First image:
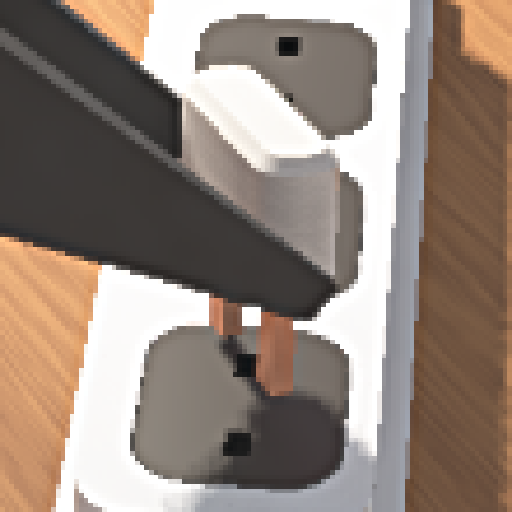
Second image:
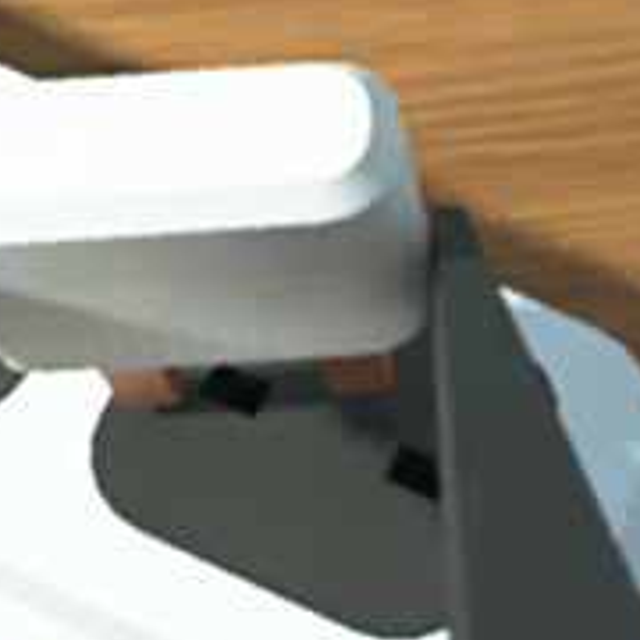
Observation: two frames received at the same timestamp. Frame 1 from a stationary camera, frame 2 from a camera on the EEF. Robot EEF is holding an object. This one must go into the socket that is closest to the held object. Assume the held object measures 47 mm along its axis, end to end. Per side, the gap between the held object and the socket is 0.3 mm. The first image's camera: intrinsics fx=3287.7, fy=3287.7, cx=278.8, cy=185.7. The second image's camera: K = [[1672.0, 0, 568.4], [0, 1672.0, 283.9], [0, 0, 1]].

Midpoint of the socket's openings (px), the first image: [242, 404]
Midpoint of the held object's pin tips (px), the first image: [249, 358]
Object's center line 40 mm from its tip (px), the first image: [258, 149]
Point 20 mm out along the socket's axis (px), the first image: [246, 310]
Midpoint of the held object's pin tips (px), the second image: [257, 383]
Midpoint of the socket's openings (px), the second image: [328, 431]
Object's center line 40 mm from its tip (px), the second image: [158, 183]
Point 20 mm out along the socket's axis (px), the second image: [320, 358]
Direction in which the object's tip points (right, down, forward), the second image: [0.05, 0.47, 0.88]
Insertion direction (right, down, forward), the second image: [-0.09, 0.42, 0.90]
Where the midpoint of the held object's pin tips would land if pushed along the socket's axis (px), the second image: [260, 396]
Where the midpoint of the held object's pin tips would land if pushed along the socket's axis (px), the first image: [248, 375]
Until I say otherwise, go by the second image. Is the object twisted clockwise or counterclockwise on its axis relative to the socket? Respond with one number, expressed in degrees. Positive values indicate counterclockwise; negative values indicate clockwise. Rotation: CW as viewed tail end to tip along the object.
27
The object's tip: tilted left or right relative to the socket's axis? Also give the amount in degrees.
Right, 7°
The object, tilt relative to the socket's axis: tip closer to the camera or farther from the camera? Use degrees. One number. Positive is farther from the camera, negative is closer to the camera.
-5
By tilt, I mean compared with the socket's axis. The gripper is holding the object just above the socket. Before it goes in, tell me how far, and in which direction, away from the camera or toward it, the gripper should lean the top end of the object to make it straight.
5 degrees, toward the camera
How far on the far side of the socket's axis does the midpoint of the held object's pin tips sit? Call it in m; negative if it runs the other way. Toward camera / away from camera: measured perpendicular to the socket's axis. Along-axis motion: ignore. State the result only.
0.0052
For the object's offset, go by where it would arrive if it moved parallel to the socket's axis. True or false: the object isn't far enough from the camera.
False
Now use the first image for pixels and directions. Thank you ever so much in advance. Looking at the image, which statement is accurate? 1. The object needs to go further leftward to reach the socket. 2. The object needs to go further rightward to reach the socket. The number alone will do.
1
